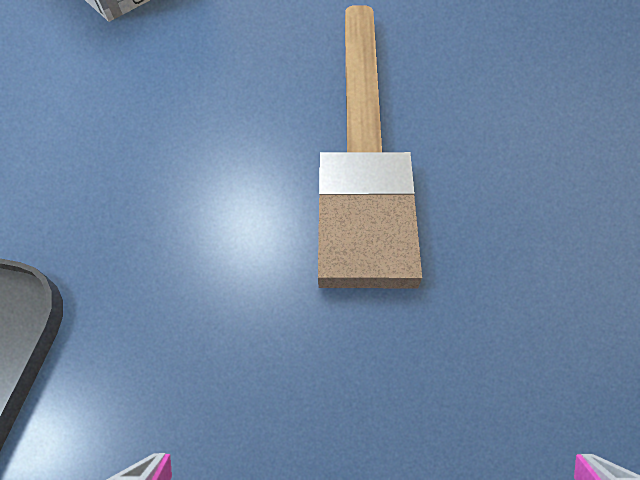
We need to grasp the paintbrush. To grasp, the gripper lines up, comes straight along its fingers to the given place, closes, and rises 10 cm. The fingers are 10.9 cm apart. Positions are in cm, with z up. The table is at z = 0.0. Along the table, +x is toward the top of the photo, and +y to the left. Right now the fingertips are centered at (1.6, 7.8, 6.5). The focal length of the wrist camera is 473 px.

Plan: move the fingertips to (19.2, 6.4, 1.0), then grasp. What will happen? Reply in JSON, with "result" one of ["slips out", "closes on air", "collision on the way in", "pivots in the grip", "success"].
{"result": "success"}

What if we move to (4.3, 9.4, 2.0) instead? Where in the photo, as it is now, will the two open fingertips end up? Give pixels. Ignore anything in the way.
(177, 395) and (462, 395)

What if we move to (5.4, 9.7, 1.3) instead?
(177, 369) and (444, 368)
